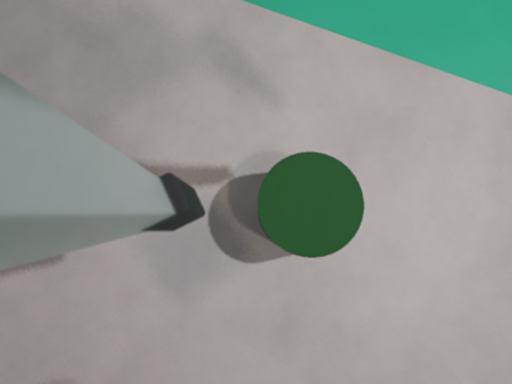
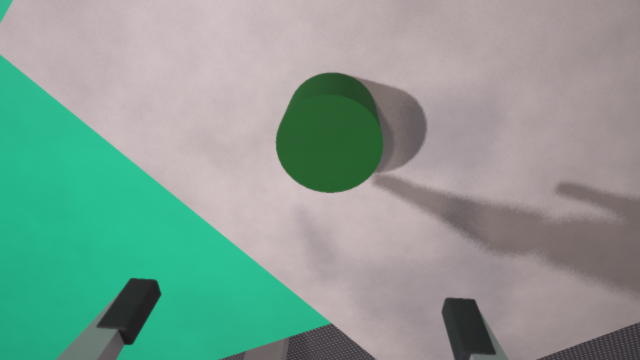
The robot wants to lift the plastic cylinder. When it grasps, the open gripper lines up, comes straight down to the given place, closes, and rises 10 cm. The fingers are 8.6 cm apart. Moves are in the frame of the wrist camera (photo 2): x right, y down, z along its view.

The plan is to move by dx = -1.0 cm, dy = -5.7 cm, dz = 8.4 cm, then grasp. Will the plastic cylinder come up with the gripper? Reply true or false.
false

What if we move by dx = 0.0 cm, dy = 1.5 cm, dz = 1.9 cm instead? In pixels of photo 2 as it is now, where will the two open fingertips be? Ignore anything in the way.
[183, 312] and [424, 328]

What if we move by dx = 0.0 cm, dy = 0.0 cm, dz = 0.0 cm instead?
[161, 287] and [443, 304]

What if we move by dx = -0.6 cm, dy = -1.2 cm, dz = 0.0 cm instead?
[140, 249] and [422, 265]

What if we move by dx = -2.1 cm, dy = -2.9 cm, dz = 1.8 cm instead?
[124, 190] and [363, 202]

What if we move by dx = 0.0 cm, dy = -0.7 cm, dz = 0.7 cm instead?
[170, 259] and [434, 274]

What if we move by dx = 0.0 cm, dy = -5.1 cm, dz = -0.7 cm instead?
[149, 119] and [451, 130]
